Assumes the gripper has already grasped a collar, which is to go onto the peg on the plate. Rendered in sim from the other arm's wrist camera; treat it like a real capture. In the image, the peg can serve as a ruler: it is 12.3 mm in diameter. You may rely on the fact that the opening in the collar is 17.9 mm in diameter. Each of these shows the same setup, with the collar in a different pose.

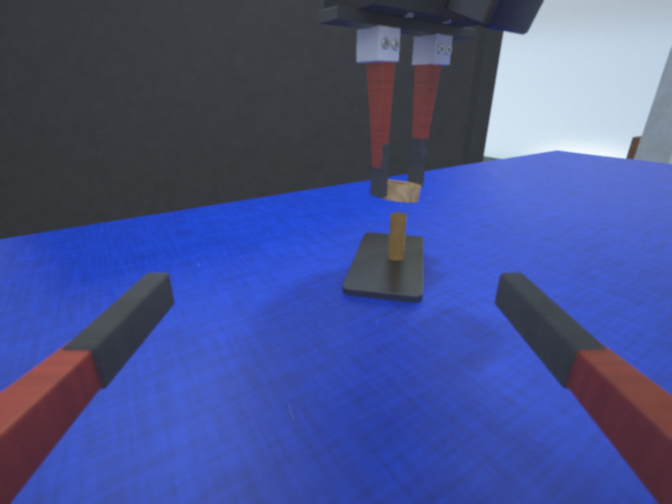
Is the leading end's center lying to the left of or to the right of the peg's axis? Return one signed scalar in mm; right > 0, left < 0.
-2.3

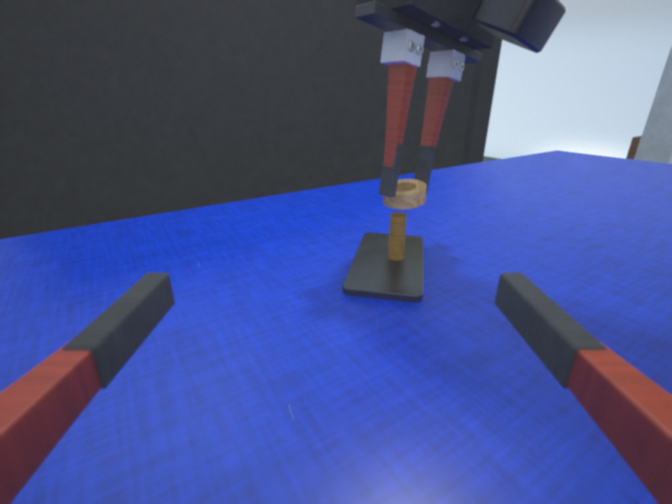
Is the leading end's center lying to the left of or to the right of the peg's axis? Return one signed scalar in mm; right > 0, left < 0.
3.6

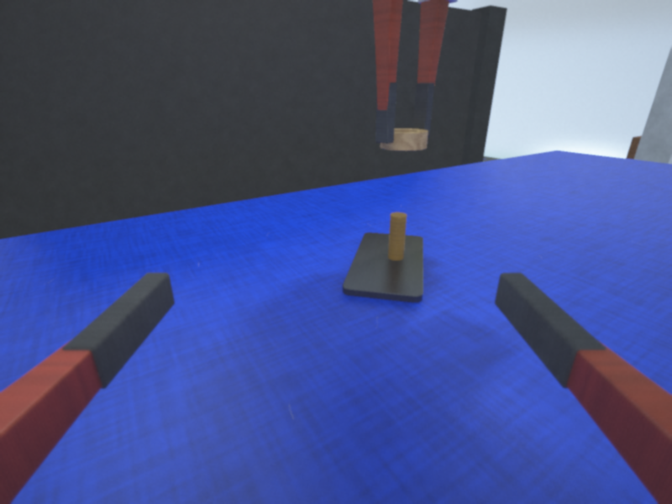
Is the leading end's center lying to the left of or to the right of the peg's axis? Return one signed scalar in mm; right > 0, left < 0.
0.0

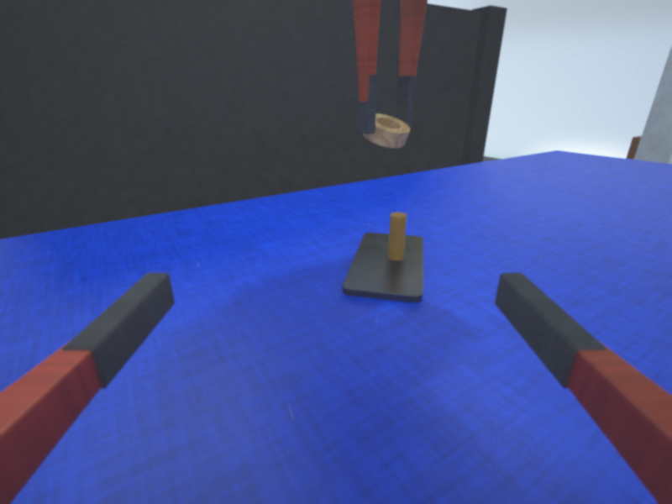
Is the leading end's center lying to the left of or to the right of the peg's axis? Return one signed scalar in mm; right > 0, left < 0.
-14.0

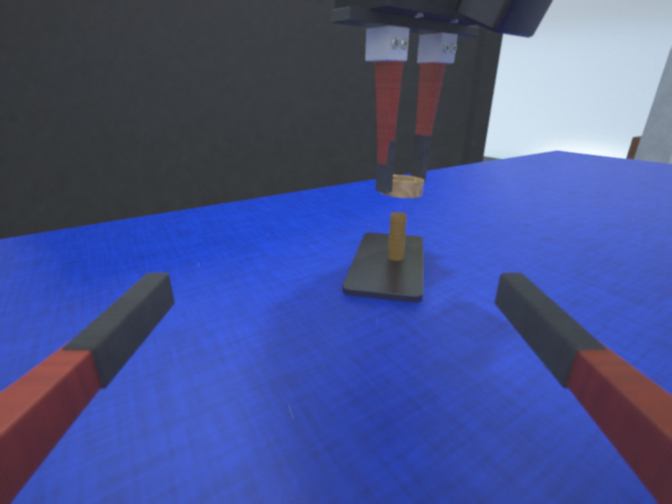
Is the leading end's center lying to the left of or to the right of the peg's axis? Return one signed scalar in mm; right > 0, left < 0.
0.4
